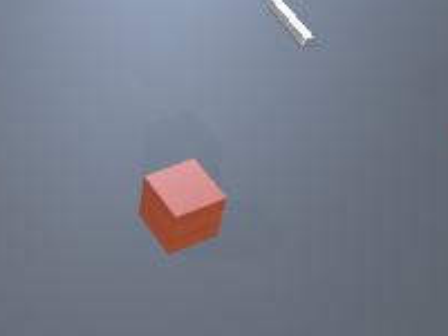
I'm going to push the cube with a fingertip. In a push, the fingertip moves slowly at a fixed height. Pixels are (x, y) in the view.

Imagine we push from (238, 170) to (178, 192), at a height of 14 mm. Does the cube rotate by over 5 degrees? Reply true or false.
true
